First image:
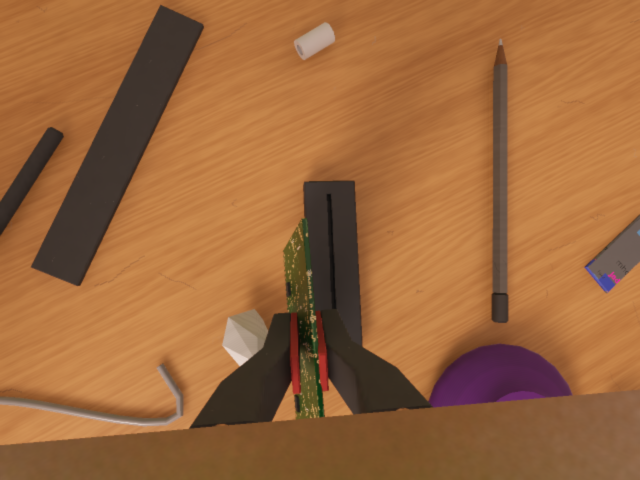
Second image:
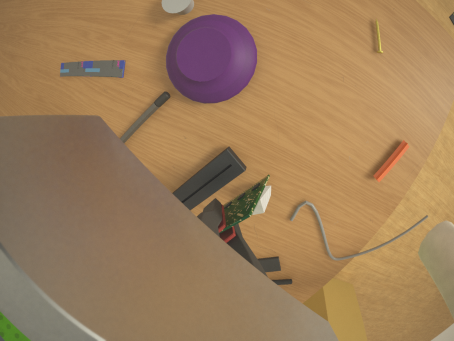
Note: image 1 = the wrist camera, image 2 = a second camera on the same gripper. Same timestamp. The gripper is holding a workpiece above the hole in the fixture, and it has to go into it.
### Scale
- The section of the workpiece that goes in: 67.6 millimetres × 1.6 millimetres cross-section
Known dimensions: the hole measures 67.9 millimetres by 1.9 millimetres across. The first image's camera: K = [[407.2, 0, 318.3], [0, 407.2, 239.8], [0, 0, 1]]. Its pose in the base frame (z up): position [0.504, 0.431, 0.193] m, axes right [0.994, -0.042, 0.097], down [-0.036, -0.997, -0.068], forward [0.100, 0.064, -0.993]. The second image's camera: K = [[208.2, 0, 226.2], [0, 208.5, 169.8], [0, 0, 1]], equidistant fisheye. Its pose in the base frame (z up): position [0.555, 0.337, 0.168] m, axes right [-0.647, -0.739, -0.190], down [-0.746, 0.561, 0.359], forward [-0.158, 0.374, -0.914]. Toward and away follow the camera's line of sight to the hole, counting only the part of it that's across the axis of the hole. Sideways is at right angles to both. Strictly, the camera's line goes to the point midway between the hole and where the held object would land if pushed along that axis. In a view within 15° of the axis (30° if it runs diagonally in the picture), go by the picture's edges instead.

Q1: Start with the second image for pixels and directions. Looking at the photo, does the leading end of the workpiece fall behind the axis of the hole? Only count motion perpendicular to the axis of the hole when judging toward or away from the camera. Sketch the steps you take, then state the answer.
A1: Leading end at (236,197), hole at (203,186)
Gap along the axis ≈ 16.6 mm
Pushed straight in, it lands at (239,188)
Its miss has a component of 14.9 px toward the viewer
Scale that way ≈ 0.99 px/mm
Offset = 14.9 / 0.99 = 15.1 mm
Answer: no

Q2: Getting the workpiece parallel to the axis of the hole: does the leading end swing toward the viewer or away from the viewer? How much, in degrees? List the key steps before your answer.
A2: If it were straight, the workpiece would be seen about 30° from end-on
It's seen about 34° from end-on
Its rear end leans 34 - 30 = 4° away from the viewer, so its leading end points toward the viewer
Answer: 4° away

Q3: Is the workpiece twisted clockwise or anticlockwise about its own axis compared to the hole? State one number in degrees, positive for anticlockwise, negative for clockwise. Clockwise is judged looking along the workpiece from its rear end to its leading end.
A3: 2
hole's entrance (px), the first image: (332,266)
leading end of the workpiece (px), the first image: (290,331)
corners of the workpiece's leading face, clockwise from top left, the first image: (282,254), (286,253), (299,415), (295,415)
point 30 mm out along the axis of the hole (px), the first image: (342,266)
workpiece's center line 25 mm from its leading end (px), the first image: (299,331)
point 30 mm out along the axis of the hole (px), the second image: (191,202)
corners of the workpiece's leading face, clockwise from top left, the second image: (210,213), (267,175), (268,176), (211,214)
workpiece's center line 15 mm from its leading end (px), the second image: (230,206)
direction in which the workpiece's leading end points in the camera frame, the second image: [0.36, -0.36, 0.86]
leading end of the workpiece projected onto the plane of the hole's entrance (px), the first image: (289,325)

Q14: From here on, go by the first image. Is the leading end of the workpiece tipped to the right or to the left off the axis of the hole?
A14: left

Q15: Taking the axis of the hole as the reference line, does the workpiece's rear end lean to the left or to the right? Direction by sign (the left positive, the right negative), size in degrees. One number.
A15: -6

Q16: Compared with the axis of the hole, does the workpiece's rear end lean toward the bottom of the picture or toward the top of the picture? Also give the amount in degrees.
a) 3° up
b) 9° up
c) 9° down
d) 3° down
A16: b

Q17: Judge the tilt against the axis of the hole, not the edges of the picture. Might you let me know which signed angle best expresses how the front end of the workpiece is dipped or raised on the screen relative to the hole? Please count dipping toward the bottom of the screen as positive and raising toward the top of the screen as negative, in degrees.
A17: +9°
